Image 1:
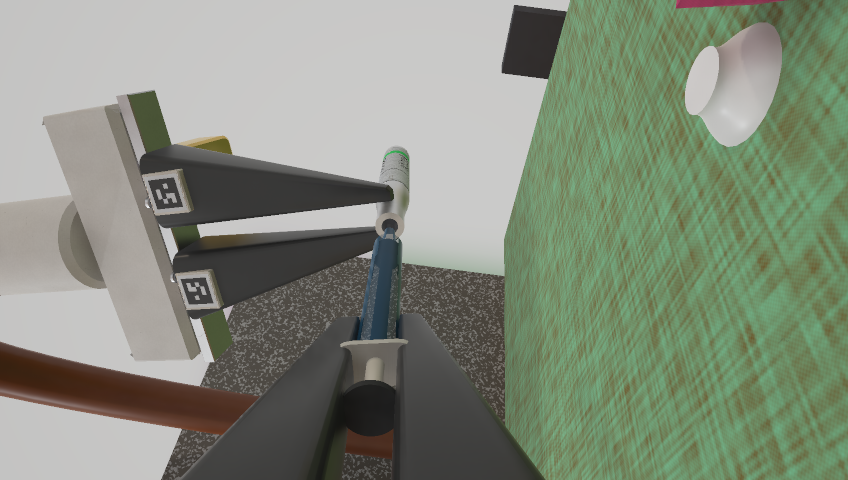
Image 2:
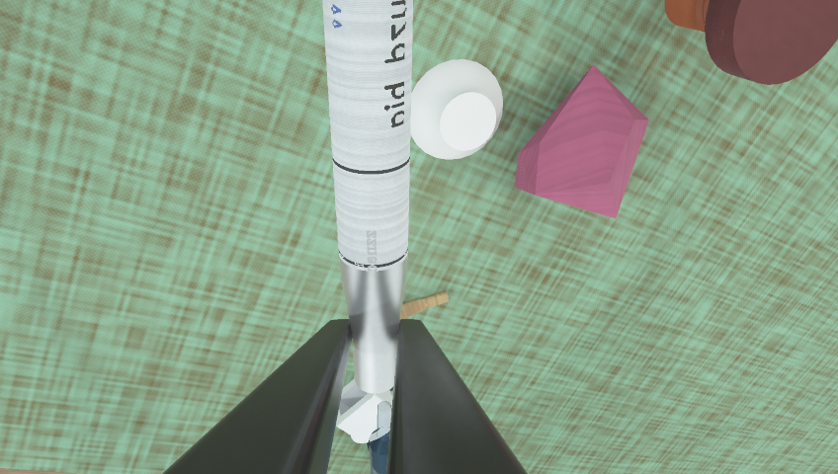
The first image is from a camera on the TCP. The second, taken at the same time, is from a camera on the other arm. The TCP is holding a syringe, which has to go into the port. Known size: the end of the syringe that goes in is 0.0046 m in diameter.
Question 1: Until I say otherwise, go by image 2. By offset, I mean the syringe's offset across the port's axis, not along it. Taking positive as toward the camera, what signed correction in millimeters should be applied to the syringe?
+1 mm
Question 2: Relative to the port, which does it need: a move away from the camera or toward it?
toward
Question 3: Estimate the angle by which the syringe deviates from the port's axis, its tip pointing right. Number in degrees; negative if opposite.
-1
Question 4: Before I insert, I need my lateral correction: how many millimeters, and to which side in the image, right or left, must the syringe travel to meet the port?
2 mm, left
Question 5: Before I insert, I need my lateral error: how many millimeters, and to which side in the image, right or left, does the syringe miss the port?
2 mm, right
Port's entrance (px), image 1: (389, 226)
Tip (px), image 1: (389, 232)
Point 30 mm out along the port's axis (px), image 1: (386, 257)
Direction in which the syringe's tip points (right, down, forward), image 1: [-0.02, -0.34, 0.94]
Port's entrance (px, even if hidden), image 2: (376, 376)
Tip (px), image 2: (384, 406)
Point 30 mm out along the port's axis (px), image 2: (377, 450)
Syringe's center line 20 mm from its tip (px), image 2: (386, 453)
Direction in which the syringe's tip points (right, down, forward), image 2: [0.01, -0.83, -0.55]
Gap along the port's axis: 12 mm
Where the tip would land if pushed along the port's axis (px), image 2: (384, 374)
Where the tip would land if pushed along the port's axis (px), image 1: (390, 221)
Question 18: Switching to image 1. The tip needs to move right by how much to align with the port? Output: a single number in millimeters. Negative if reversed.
0
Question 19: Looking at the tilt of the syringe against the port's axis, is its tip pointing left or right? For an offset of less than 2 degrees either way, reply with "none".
none
